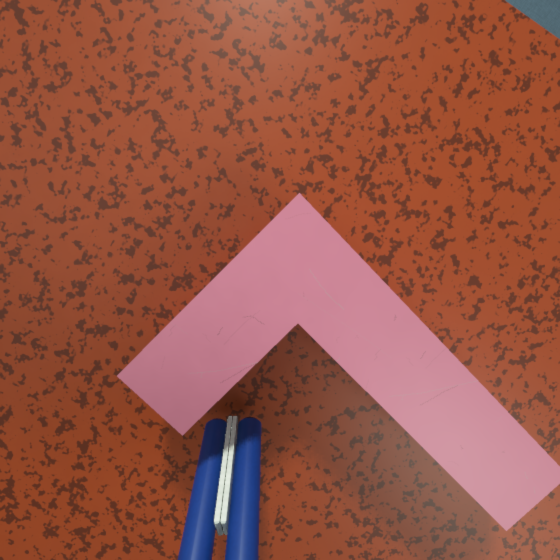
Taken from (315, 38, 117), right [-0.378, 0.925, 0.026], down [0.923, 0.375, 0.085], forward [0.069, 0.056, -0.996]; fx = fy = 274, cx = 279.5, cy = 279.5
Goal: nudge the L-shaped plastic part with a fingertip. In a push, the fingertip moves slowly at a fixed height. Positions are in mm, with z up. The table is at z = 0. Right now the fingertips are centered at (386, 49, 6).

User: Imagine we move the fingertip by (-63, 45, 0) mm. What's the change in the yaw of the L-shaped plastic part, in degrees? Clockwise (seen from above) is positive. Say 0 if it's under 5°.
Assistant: -19

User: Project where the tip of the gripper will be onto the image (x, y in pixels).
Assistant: (389, 325)
